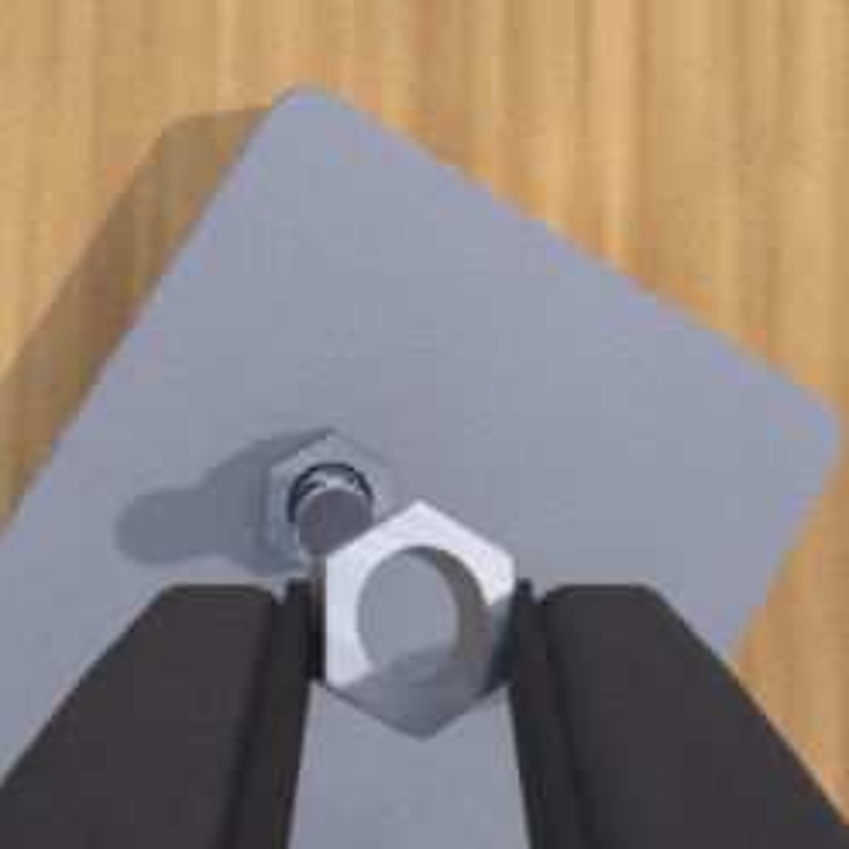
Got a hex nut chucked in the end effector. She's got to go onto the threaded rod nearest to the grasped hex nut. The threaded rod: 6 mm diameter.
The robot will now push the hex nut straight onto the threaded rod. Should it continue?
Not yet. Swing the hex nut's tail end 10° to the left and 15° toward the bottom of the picture, pivoting on its leading end. Move the hex nut 2.1 mm to the left. Then push it straight on.
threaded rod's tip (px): (335,526)
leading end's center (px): (395,618)
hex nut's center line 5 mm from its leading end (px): (422,616)
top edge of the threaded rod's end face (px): (335,485)
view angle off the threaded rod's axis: 12°
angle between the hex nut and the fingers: 33°

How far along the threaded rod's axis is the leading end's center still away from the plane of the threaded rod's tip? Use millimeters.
Unclear from nearly end-on: roughly 20 to 31 mm. A side view would help.
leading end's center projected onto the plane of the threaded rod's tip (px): (364,526)
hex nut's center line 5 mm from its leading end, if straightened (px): (405,646)
